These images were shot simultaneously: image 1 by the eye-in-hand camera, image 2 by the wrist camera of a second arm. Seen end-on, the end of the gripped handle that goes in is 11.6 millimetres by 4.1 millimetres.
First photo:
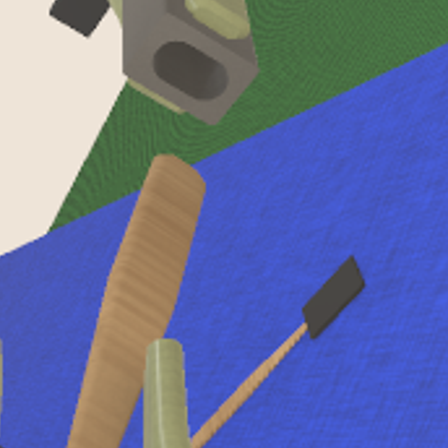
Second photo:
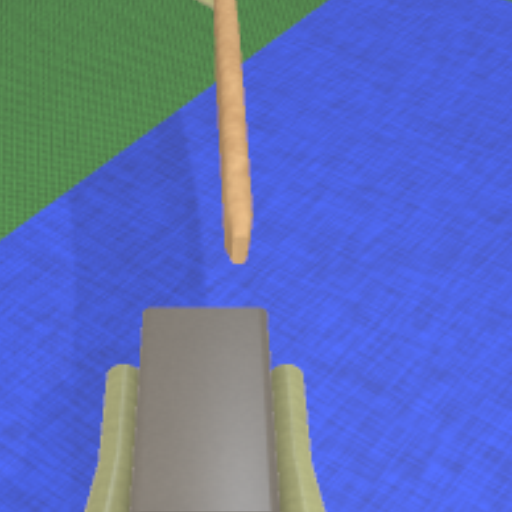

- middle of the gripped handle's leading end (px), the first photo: x=181, y=167
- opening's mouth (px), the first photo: x=190, y=71
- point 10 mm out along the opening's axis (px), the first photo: x=193, y=95
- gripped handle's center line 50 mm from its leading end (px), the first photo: x=140, y=296
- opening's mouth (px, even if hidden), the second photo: x=205, y=374
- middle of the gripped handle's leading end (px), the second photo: x=239, y=250
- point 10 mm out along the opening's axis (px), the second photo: x=205, y=329
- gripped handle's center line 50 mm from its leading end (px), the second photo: x=226, y=44
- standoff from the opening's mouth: 0.0296 m
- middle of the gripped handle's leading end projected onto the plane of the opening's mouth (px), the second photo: x=244, y=374
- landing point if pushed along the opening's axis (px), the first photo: x=175, y=90
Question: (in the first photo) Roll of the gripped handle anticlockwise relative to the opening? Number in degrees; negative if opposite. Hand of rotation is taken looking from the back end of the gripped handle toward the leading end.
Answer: +2
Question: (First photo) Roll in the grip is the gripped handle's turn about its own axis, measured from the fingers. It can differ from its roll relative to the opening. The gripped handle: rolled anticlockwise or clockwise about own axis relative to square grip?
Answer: clockwise
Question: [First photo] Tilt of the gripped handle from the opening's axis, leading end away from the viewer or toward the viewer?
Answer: away
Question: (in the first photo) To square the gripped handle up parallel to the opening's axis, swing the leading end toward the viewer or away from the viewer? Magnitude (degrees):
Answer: toward, 10°
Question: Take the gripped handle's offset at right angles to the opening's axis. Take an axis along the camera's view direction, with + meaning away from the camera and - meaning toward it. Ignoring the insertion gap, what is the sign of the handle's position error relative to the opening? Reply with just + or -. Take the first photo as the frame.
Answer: +
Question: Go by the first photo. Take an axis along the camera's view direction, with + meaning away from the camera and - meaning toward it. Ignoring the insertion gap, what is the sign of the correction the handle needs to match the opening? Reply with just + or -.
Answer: -
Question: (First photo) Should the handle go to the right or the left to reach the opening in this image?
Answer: The right
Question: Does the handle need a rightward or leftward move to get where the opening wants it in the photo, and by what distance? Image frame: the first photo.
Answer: Rightward, 3.7 mm
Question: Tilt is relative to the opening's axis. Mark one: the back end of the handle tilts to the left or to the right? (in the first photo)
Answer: left
